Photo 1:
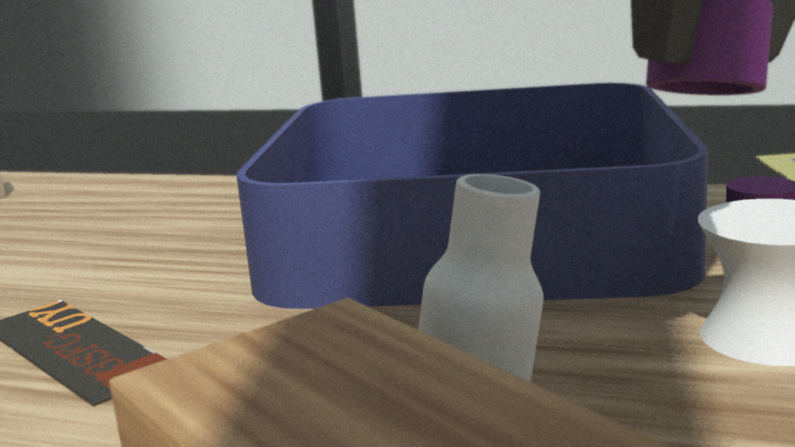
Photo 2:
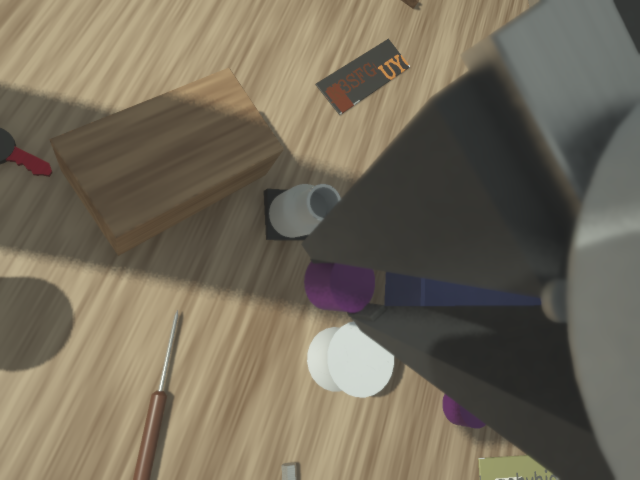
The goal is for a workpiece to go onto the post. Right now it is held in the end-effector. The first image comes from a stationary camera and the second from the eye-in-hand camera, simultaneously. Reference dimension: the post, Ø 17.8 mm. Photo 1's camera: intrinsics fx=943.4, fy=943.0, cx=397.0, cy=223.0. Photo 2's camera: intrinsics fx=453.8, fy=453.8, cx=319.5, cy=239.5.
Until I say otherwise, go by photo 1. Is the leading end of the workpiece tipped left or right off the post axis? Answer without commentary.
right

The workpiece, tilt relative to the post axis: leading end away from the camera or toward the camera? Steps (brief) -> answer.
If it were straight, the workpiece would be seen about 84° from end-on
It's seen about 98° from end-on
Its tail end leans 98 - 84 = 14° away from the camera, so its leading end points toward the camera
Final answer: toward

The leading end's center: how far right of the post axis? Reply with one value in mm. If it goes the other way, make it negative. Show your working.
Leading end at (704, 87), post at (498, 184)
Gap along the axis ≈ 25.5 mm
Pushed straight on, it lands at (680, 211)
Its miss has a component of 183.7 px right
Scale that way ≈ 4.9 px/mm
Offset = 183.7 / 4.9 = 37.5 mm
Final answer: 37.5
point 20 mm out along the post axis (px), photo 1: (511, 90)
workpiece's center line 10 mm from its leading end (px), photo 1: (708, 37)
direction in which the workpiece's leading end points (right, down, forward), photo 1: [-0.07, 1.00, 0.02]
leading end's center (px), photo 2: (326, 281)
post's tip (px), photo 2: (324, 202)
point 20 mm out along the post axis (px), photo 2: (342, 196)
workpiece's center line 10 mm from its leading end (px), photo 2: (342, 281)
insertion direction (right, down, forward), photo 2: [-0.38, 0.06, 0.92]
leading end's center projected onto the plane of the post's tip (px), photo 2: (304, 280)

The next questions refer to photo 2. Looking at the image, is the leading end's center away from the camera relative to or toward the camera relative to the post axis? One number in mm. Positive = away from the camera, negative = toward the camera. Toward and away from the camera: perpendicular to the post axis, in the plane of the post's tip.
-16.1

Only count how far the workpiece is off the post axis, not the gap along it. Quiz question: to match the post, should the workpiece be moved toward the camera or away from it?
Away from it
